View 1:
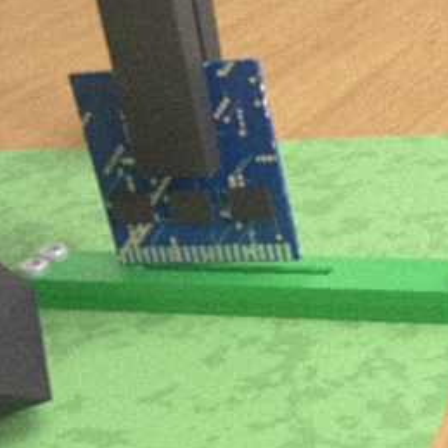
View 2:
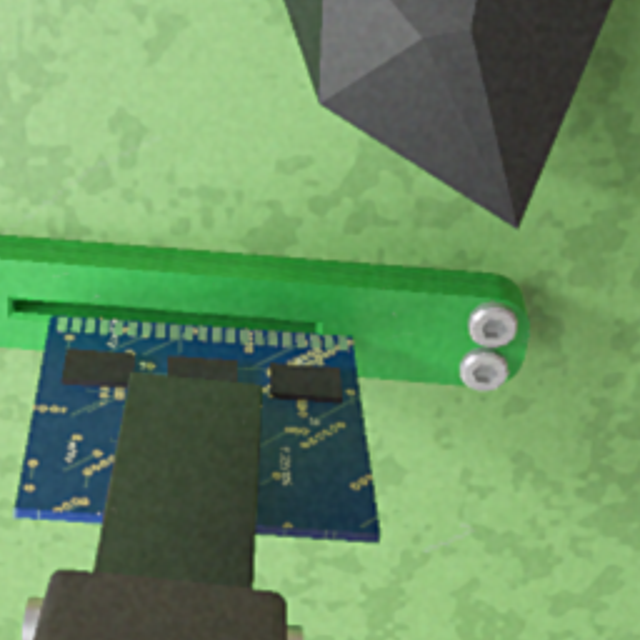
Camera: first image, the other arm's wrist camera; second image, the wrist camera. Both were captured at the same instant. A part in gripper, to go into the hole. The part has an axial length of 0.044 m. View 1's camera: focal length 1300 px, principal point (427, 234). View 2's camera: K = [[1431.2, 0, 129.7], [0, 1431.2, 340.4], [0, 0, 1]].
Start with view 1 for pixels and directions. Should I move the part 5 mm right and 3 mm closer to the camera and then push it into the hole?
No. Tilt the part's back end 3° right, pivoting on its leading end. Then make that move, and guide it straight in.
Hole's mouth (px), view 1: (232, 268)
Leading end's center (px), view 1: (208, 261)
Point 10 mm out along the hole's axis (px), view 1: (224, 225)
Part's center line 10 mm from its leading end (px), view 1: (198, 218)
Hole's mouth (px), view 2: (163, 320)
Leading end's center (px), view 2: (200, 330)
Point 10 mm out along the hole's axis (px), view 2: (157, 357)
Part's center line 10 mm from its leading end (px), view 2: (199, 368)
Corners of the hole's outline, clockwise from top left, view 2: (12, 300), (317, 325), (316, 339), (12, 314)
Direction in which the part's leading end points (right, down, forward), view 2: [0.05, -0.54, 0.84]
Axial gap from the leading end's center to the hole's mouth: 1 mm
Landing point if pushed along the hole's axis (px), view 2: (201, 325)
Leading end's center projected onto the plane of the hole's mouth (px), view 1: (209, 267)
